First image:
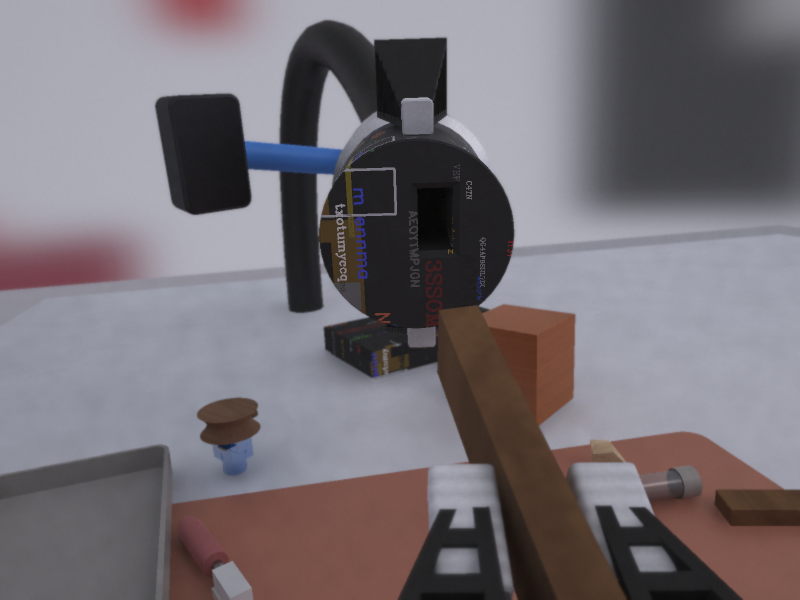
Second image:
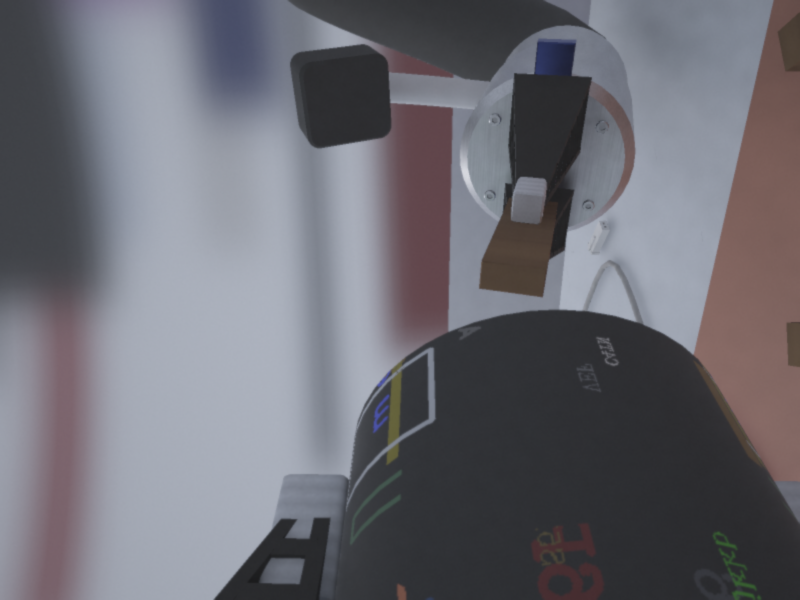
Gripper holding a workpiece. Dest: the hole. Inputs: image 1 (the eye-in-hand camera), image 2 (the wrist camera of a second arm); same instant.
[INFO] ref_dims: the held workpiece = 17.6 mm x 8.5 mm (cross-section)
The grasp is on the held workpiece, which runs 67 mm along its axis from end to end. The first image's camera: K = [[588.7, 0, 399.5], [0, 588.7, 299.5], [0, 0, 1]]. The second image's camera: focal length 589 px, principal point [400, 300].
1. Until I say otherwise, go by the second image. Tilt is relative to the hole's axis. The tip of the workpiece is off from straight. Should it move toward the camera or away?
away
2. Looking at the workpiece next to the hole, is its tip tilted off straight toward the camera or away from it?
Its tip is tilted off toward the camera.
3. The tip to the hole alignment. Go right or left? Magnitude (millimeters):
left, 10.6 mm
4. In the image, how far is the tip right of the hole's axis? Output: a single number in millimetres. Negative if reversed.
10.6
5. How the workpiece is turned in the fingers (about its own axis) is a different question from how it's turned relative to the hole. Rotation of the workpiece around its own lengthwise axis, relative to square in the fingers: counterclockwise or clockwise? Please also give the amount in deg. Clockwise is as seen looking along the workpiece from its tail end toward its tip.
0°
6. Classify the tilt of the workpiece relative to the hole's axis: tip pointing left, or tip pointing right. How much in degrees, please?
left, 12°
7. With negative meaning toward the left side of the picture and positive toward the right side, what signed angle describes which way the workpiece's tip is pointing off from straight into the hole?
-12°
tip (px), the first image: [456, 338]
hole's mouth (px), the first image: [435, 221]
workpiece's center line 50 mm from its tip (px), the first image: [542, 542]
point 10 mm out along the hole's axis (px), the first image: [437, 228]
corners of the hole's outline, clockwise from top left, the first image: [417, 189], [453, 188], [453, 251], [418, 252]
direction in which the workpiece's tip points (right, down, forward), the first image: [-0.18, -0.57, 0.80]
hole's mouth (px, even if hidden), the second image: [496, 474]
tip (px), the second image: [511, 279]
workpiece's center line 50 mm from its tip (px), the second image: [528, 224]
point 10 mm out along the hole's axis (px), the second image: [491, 432]
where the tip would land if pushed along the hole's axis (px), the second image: [557, 475]
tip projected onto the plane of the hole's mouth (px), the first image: [436, 254]
